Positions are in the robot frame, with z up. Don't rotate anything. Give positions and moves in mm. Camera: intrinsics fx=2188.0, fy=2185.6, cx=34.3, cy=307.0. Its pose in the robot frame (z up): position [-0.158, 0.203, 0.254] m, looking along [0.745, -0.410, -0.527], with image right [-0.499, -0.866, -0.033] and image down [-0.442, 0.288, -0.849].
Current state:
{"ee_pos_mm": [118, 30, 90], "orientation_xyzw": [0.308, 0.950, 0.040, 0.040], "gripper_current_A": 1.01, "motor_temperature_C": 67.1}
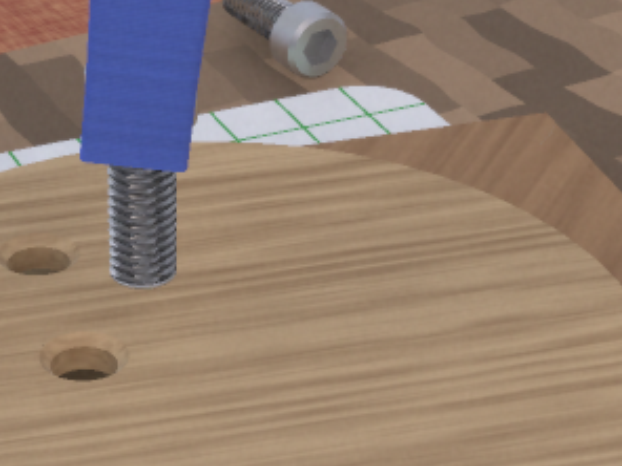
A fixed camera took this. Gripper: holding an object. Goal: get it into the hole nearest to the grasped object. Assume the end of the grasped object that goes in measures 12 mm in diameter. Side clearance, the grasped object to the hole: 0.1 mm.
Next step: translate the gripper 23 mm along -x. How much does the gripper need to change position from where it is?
[-23, 0, 0]
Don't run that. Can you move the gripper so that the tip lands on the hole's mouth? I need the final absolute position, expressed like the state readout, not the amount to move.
[127, 37, 70]
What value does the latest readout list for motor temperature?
67.1 C
